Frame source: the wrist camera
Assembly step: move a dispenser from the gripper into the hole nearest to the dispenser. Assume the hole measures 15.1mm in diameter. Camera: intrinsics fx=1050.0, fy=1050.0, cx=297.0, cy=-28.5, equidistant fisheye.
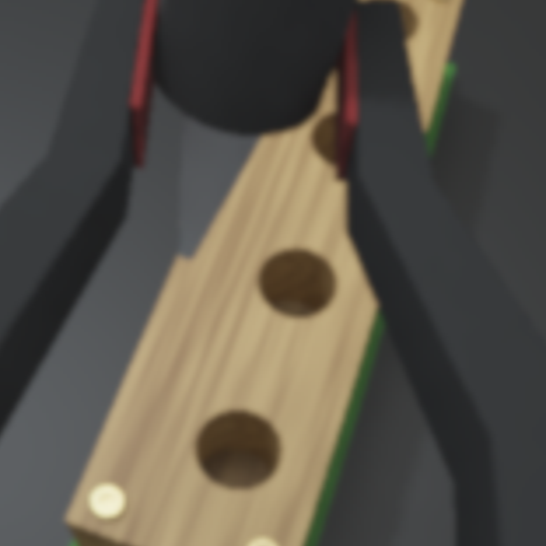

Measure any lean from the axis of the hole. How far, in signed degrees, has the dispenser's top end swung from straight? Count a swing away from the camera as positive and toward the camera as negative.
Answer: +16.4°
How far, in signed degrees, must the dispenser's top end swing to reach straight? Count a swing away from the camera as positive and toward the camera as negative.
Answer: -16.4°
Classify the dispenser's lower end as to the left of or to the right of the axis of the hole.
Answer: left
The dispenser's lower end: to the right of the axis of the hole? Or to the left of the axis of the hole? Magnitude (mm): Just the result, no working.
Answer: left, 8 mm
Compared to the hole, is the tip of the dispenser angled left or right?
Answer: Left.
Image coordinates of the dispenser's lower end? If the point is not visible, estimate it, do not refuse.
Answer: (186, 253)
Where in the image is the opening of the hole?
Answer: (238, 449)
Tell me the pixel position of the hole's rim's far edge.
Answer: (240, 409)
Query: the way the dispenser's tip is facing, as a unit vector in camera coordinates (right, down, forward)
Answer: [-0.26, 0.84, 0.48]
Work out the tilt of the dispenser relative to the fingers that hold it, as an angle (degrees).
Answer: 106.2°
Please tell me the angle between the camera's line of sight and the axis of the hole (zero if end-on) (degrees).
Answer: 17.7°
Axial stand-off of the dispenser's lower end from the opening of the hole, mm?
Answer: 73 mm
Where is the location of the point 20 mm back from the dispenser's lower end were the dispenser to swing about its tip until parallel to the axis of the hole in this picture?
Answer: (187, 153)
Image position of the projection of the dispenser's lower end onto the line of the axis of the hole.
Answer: (264, 249)
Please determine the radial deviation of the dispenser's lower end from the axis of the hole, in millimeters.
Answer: 9 mm
